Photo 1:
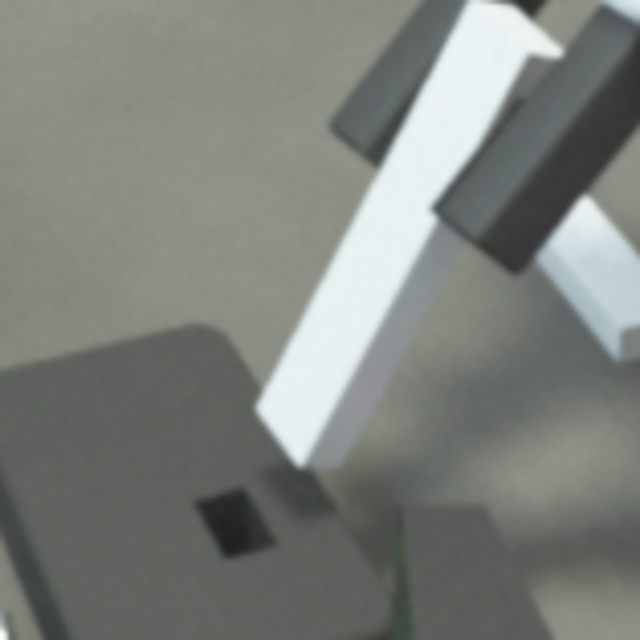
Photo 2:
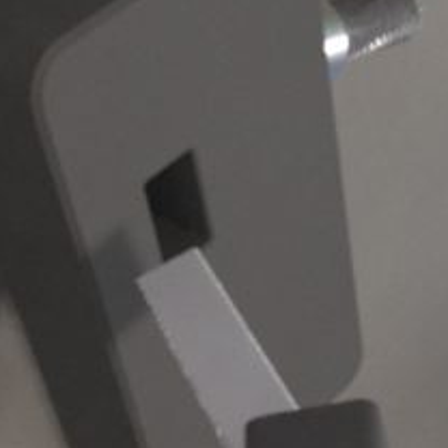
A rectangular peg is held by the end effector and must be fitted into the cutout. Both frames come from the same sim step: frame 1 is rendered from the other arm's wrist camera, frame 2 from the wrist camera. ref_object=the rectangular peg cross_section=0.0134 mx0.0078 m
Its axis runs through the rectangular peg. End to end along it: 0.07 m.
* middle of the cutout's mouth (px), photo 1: [235, 521]
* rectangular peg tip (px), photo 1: [298, 437]
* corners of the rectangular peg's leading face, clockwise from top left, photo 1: [256, 407], [297, 408], [341, 467], [300, 467]
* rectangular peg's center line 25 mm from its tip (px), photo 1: [371, 301]
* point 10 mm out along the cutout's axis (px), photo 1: [233, 470]
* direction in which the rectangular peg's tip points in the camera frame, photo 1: [-0.39, 0.79, 0.47]
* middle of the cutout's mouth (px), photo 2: [180, 214]
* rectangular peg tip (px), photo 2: [186, 306]
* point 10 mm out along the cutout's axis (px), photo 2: [237, 241]
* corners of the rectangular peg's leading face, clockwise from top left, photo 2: [135, 279], [196, 246], [234, 331], [177, 362]
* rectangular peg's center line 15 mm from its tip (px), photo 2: [228, 377]
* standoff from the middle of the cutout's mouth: 11.7 mm
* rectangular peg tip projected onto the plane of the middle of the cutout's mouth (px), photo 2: [121, 272]
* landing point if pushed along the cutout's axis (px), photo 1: [299, 496]
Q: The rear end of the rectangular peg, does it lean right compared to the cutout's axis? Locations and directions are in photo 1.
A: yes
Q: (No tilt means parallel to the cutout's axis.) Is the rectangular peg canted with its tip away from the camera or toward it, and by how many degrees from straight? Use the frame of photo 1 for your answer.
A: Tip toward the camera, 6°
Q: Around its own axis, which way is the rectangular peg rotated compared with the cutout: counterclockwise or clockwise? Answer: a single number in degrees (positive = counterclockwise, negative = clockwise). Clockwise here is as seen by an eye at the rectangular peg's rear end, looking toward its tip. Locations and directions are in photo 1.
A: +8
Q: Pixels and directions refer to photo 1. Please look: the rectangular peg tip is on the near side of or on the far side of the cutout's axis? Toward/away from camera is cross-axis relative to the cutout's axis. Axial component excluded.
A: far side
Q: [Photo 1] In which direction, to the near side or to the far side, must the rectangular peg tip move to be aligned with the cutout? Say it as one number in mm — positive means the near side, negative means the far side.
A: +5.2
